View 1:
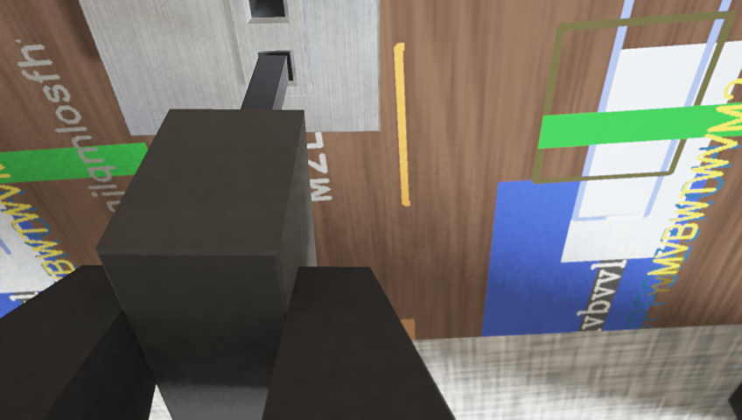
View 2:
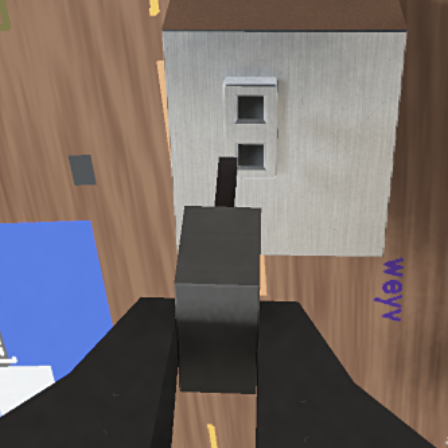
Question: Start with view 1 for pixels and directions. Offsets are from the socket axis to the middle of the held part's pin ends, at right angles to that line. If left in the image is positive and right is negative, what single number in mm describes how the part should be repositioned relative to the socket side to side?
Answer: +3.6 mm

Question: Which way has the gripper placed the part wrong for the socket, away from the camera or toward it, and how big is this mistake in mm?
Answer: Toward the camera, 1.4 mm.

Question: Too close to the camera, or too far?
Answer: Too close.

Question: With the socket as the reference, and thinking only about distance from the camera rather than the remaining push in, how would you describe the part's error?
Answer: Closer to the camera than the target

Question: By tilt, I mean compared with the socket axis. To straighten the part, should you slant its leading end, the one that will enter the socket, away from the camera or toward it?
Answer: toward

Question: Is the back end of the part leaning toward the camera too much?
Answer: Yes

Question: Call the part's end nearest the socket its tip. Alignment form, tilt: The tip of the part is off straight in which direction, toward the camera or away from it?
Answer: The tip is off straight by 2.4° away from the camera.
